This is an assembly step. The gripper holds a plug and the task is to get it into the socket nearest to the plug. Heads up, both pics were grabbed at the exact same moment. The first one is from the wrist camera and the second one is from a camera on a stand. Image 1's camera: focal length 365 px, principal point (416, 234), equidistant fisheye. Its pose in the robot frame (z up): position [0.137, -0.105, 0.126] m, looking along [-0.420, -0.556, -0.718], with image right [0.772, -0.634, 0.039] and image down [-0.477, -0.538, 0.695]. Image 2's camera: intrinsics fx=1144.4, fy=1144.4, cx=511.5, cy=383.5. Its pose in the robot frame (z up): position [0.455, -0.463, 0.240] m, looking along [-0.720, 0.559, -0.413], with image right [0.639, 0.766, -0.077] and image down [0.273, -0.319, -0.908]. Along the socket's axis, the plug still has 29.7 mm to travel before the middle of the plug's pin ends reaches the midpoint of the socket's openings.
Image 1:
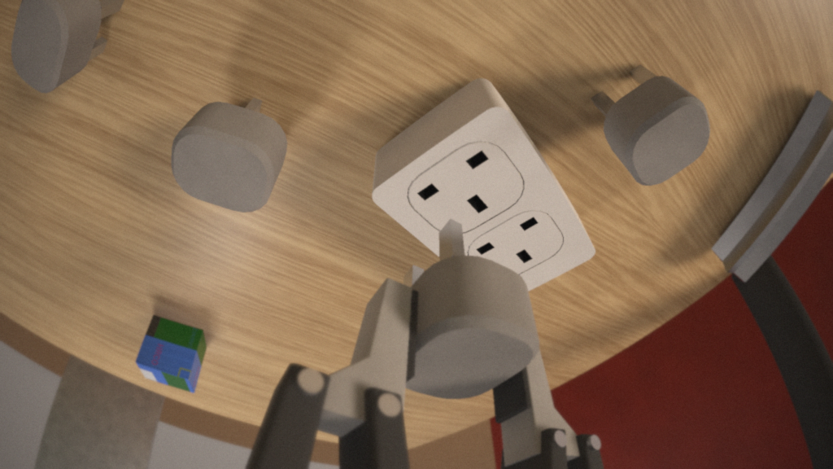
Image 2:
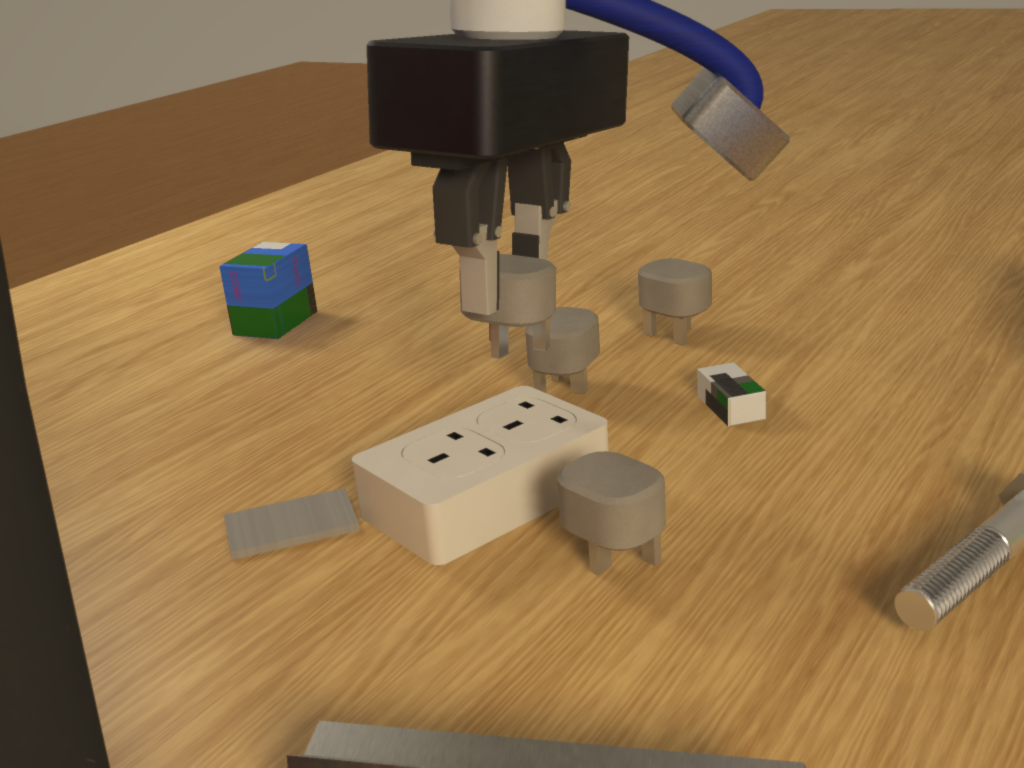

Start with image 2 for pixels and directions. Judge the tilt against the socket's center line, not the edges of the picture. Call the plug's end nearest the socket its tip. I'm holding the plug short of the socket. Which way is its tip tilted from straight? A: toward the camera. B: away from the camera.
A
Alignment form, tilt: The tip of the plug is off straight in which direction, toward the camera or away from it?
The tip is off straight by 4° toward the camera.
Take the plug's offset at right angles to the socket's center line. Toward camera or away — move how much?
7.4 mm toward the camera.
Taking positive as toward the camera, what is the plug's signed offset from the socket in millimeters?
-7.4 mm
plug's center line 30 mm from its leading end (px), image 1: (460, 340)
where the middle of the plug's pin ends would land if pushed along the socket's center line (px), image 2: (513, 413)
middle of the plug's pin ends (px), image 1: (456, 262)
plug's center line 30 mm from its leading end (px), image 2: (508, 284)
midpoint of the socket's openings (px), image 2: (526, 419)
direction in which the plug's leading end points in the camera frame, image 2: [0.01, 0.94, 0.35]
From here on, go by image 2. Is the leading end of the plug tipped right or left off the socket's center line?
left
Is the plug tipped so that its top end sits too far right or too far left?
right
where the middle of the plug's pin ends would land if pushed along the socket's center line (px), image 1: (446, 203)
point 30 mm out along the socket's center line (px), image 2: (521, 356)
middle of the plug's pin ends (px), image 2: (508, 351)
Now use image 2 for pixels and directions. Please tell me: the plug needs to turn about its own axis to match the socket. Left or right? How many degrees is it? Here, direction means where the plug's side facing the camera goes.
left, 21°
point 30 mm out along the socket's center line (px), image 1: (480, 250)
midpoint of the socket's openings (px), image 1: (466, 192)
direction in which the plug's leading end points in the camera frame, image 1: [0.03, -0.64, 0.77]
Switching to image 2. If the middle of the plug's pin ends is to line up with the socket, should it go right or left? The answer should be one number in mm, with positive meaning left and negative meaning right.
-5.2
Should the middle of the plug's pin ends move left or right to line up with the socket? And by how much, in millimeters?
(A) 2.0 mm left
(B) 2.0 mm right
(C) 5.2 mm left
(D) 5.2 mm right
D
